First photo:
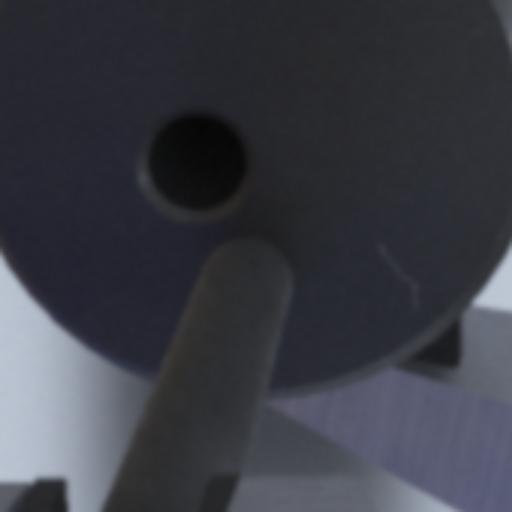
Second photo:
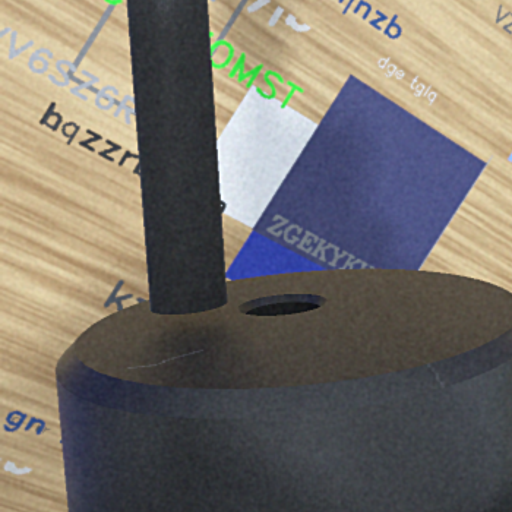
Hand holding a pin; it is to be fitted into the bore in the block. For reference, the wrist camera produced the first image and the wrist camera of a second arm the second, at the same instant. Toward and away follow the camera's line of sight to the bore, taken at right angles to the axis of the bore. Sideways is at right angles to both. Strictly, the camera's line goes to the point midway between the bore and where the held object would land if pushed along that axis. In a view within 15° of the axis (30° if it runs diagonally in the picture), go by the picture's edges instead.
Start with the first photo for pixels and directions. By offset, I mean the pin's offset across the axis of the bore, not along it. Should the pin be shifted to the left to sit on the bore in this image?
Yes
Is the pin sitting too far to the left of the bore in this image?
No
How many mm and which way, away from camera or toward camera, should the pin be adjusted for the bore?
7.4 mm toward the camera.
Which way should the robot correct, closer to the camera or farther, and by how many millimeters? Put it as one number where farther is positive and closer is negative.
-7.4 mm
